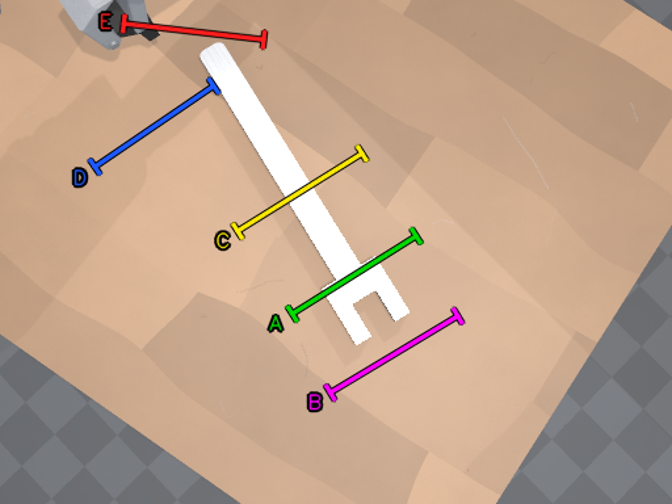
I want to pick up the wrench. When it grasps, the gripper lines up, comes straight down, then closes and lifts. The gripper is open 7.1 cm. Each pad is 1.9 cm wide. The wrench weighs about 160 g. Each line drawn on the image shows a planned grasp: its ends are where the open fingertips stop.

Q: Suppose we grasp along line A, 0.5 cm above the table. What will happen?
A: It's held firmly, and lifts cleanly.
